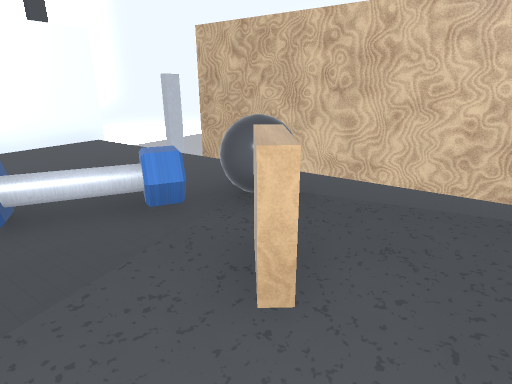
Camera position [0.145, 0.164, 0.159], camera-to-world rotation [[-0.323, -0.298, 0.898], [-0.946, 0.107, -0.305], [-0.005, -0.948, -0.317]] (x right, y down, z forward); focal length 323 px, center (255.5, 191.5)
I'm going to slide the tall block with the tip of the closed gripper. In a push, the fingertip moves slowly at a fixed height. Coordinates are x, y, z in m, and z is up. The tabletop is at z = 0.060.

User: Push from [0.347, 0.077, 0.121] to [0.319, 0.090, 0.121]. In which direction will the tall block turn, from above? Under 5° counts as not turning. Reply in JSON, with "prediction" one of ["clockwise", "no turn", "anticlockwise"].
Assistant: {"prediction": "no turn"}
